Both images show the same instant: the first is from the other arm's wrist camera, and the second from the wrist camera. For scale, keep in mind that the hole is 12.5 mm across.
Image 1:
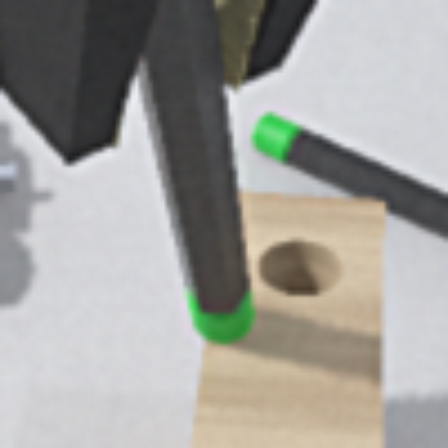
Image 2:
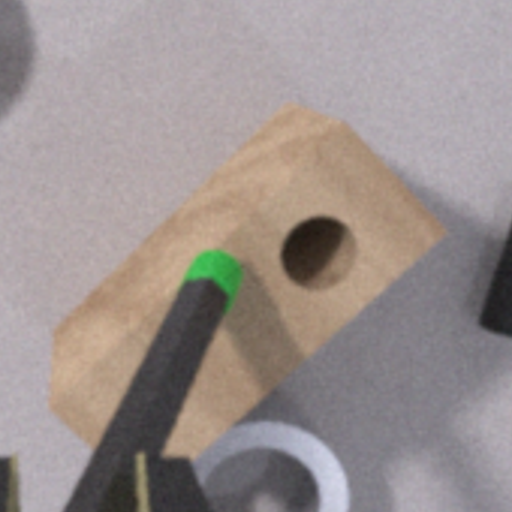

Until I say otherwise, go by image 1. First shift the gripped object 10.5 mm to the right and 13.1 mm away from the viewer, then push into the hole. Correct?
No. Tilt the gripped object's tail end 3.6° to the right and 24.2° away from the viewer, pivoting on its leading end. Then make that move, and slide it straight in.
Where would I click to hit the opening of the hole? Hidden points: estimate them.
(300, 267)
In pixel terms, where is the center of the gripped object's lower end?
(223, 317)
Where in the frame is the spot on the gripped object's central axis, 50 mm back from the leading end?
(187, 118)
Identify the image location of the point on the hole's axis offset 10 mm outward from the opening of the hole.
(303, 212)
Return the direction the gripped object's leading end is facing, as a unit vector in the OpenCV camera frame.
[-0.01, 0.27, 0.96]
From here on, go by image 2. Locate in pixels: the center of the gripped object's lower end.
(217, 270)
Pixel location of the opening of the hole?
(318, 253)
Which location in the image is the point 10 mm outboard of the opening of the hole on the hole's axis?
(332, 266)
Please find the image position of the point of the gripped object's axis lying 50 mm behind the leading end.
(130, 450)
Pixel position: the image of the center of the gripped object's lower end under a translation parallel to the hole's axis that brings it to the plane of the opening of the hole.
(216, 268)
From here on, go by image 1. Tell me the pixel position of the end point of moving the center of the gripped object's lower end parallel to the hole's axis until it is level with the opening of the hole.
(223, 326)
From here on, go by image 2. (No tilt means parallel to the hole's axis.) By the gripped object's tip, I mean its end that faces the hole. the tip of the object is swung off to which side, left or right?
right
